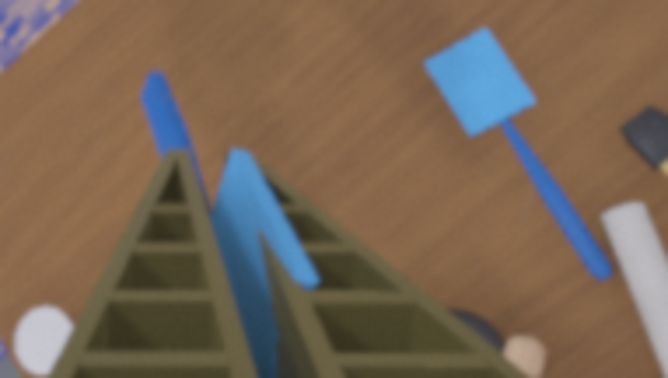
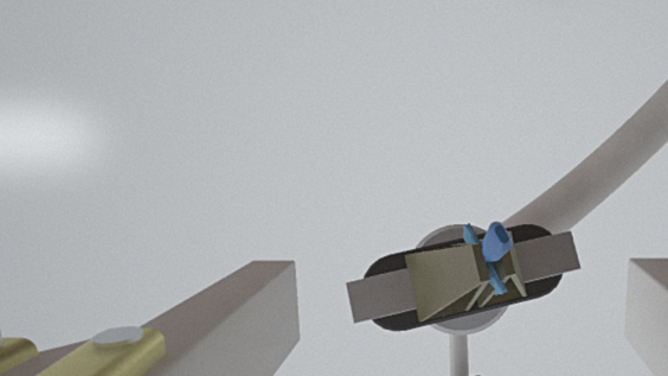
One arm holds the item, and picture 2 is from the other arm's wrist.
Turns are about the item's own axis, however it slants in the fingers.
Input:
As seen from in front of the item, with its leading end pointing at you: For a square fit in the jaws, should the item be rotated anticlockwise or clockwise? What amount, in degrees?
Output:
Clockwise, 16°
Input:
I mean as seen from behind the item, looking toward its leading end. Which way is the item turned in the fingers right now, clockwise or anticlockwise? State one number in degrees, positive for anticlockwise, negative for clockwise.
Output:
-16
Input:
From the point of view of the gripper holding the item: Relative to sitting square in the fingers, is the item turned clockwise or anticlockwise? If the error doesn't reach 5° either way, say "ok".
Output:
Clockwise
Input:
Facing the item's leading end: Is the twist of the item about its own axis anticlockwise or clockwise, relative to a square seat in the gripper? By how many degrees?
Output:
Anticlockwise, 16°
